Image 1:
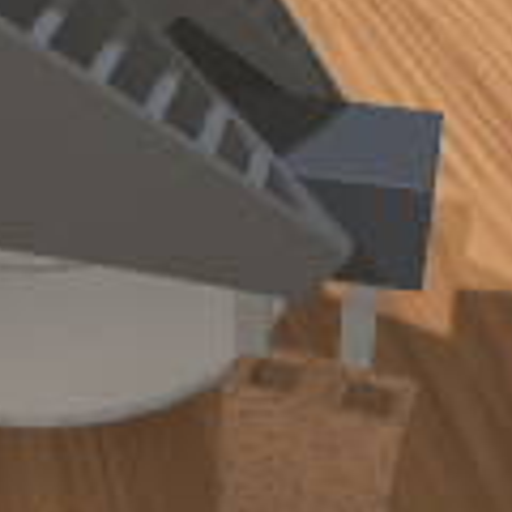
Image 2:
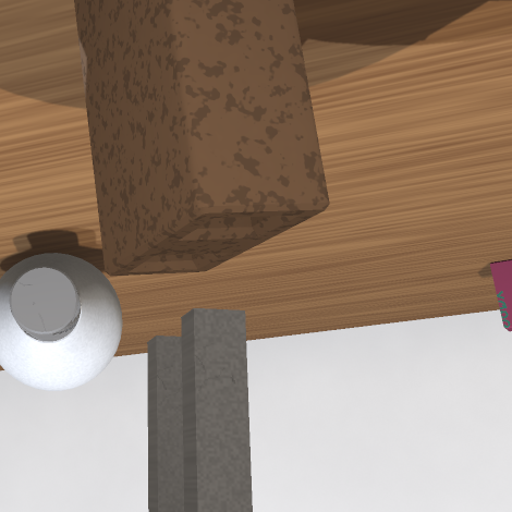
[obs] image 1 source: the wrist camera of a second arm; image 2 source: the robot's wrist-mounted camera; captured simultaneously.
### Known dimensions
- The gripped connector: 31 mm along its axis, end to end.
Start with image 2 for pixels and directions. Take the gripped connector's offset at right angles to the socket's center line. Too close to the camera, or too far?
Too close.
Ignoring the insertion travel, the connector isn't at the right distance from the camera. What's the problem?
It's too close to the camera.
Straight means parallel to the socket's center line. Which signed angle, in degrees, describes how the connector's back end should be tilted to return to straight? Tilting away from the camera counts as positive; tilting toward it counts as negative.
+3.3°
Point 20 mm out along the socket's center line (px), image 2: [241, 503]
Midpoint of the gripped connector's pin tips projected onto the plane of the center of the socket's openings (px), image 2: [179, 242]
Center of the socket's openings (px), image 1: [322, 382]
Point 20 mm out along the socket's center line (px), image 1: [336, 246]
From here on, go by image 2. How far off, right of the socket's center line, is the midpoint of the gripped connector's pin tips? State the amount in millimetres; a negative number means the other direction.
-1.9
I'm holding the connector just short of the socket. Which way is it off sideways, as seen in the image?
Left.
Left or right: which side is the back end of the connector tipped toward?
Left
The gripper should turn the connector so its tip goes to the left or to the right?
So the tip goes to the left.
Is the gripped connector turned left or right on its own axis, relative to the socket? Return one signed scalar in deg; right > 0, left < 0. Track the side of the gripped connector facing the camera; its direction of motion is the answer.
-8.3
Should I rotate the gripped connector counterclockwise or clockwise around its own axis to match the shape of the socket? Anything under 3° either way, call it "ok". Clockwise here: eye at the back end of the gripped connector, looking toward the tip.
Clockwise
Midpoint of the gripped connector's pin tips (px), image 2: [191, 327]
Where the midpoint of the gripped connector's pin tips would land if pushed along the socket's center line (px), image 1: [300, 393]
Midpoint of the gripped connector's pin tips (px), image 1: [304, 350]
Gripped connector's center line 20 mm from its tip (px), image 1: [309, 218]
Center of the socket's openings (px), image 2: [204, 246]
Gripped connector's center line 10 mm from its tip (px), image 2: [193, 462]
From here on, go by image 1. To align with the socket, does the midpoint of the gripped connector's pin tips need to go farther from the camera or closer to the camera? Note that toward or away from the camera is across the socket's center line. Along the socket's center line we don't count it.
Farther
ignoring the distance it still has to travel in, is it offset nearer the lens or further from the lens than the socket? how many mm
nearer the lens, 2.5 mm
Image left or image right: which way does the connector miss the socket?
Image left
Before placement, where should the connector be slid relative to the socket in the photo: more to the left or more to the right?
It should be slid more to the right.
